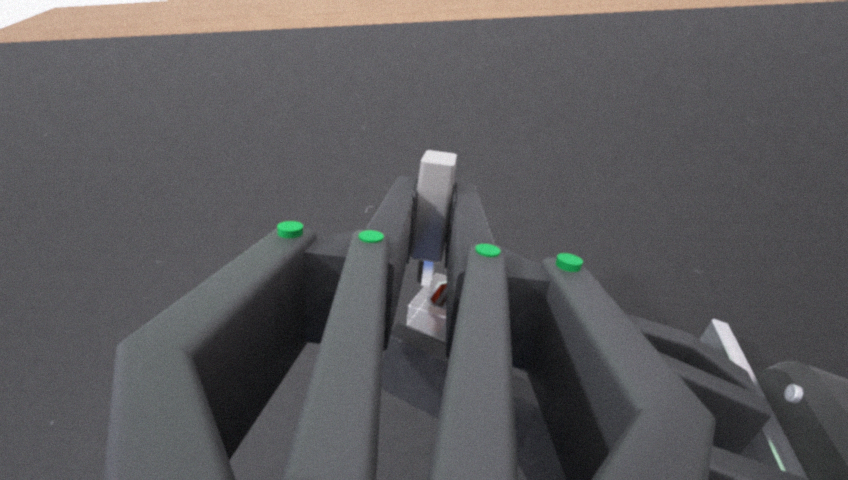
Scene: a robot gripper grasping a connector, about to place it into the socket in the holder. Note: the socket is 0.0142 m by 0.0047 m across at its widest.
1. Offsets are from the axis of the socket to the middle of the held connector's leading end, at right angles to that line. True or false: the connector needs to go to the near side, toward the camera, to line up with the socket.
True
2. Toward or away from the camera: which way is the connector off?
Away from the camera
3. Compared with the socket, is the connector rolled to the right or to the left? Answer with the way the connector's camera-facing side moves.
right
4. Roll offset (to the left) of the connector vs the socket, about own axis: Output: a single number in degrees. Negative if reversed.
-14
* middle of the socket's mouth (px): (442, 293)
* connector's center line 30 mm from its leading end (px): (436, 186)
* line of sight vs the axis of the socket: 59 degrees
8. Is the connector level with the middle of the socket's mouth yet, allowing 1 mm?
yes
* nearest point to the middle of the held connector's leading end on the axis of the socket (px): (442, 292)
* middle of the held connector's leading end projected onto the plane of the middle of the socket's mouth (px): (425, 275)
